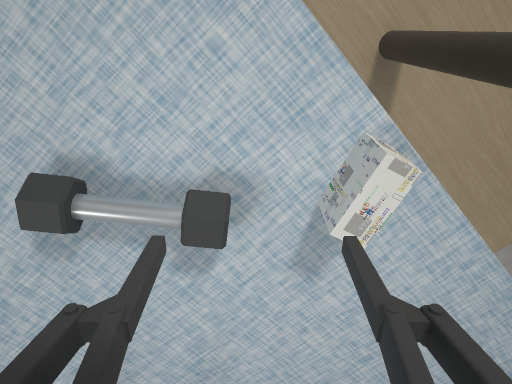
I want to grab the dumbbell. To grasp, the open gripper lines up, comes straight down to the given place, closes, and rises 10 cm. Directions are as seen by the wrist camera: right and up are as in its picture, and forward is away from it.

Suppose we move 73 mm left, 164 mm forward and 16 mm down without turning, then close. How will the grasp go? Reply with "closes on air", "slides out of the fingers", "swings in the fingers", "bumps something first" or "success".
bumps something first

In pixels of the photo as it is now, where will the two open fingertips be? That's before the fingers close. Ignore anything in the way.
(133, 235) and (223, 235)

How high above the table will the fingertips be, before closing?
30 mm

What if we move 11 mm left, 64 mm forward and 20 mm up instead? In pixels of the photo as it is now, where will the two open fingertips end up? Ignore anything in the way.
(173, 199) and (302, 200)

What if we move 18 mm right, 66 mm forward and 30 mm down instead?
(216, 275) and (344, 275)

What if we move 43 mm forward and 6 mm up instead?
(183, 223) and (325, 223)

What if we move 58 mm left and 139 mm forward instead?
(140, 220) and (238, 221)
